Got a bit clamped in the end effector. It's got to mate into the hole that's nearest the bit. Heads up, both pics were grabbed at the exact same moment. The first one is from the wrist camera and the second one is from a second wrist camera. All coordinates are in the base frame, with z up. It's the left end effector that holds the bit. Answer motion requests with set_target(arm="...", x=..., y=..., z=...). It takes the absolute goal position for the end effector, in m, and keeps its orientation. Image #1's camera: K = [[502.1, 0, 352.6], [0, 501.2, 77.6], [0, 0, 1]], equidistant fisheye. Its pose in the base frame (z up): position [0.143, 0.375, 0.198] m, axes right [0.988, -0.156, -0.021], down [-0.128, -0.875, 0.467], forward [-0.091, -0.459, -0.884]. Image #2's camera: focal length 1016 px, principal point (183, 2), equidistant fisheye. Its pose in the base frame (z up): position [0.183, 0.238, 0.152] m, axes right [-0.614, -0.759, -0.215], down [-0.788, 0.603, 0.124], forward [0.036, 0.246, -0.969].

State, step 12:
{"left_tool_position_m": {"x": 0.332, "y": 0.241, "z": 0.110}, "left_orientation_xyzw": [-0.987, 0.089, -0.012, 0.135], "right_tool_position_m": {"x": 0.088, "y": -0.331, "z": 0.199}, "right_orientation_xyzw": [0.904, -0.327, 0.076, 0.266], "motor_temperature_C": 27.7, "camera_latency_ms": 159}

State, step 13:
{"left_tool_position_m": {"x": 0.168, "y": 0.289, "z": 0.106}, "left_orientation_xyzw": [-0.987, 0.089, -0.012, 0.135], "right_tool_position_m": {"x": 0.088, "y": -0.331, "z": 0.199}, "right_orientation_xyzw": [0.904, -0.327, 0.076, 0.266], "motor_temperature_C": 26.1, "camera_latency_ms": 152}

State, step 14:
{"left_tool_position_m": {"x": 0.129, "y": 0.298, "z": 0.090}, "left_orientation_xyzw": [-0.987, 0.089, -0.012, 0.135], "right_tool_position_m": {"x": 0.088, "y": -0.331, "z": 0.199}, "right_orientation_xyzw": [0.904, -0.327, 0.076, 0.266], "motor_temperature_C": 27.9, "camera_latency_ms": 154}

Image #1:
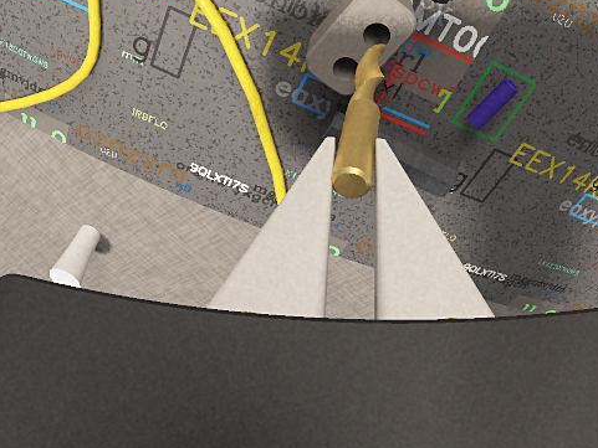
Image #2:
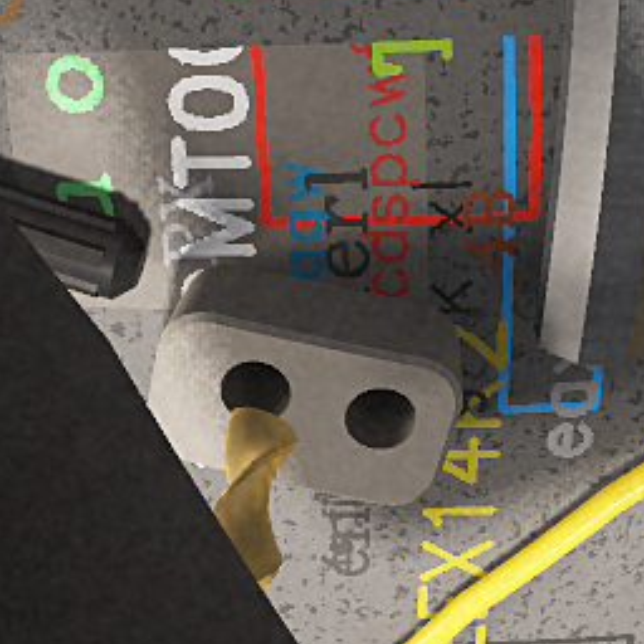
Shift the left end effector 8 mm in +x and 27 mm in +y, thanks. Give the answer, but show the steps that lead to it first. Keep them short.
Now at {"x": 0.129, "y": 0.298, "z": 0.090}
Move by {"x": 0.008, "y": 0.027, "z": 0.000}
x: 0.129 + 0.008 = 0.137
y: 0.298 + 0.027 = 0.325
z: 0.090 + 0.000 = 0.090
Answer: set_target(arm="left", x=0.137, y=0.325, z=0.090)
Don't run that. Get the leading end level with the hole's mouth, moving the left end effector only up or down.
set_target(arm="left", x=0.129, y=0.298, z=0.081)
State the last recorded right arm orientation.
[0.904, -0.327, 0.076, 0.266]
